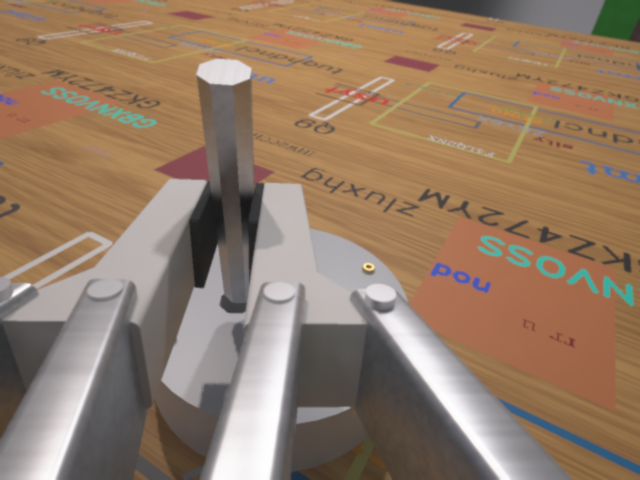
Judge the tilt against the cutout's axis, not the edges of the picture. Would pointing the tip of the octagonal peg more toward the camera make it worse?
No

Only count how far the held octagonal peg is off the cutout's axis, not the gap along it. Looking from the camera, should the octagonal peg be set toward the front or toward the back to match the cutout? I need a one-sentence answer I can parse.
It should be set toward the back.

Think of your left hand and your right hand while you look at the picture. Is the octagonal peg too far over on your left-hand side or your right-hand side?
It's too far over on the right-hand side.
